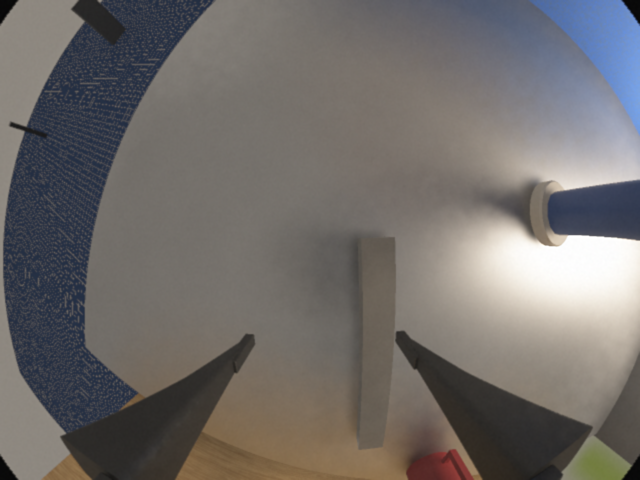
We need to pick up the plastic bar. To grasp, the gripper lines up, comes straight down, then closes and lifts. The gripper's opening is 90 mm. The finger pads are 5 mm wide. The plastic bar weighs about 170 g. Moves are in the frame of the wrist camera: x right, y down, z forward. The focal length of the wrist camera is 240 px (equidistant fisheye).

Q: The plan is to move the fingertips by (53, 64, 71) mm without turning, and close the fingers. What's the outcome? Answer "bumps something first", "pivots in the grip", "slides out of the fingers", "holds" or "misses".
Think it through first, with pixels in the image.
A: Open fingertips: (331, 370) and (417, 362)
Their height above the table: 19 mm
Way in: clear.
The fingers overlap it by 4 mm from their tips.
Width at the pads: 30 mm
Once gripped, the pads press on it head-on.
Weight: about 170 g
Center of mass: (375, 363), 2 mm horizontally from the middle of where it's gripped
The pads can hold that.
Answer: holds
